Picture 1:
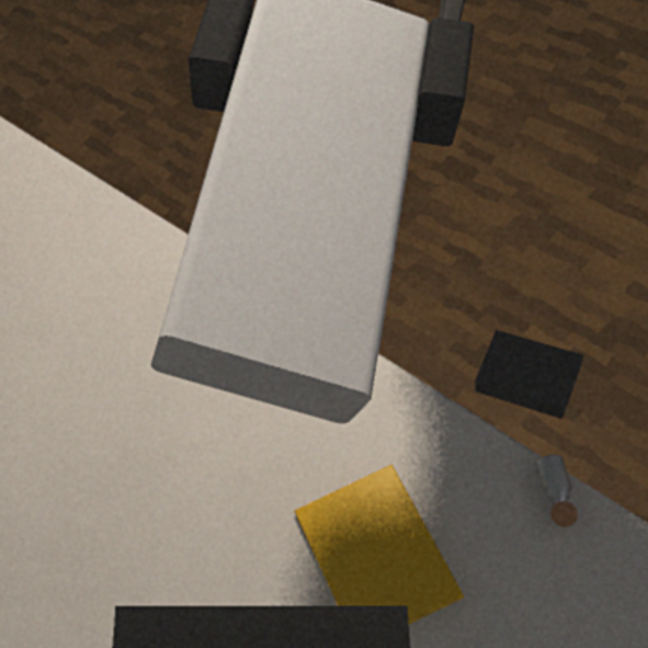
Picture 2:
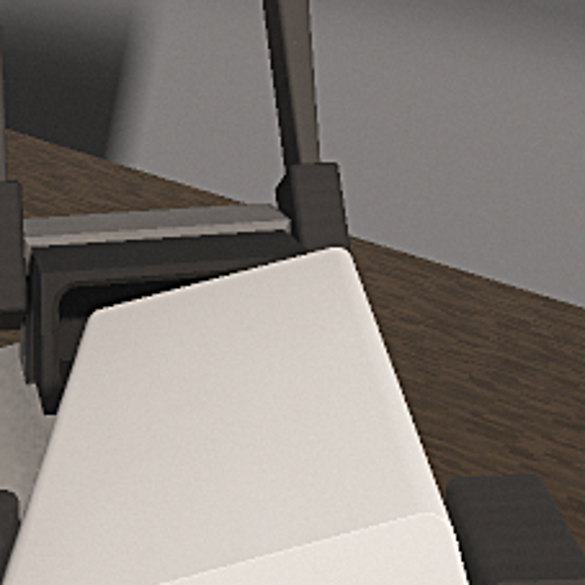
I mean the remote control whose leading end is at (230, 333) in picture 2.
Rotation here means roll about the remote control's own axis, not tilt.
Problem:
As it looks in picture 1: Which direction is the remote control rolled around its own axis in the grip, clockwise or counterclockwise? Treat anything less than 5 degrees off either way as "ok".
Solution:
clockwise
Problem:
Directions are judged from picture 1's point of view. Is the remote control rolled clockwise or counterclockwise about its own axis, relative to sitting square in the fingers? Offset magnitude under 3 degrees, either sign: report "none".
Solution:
clockwise
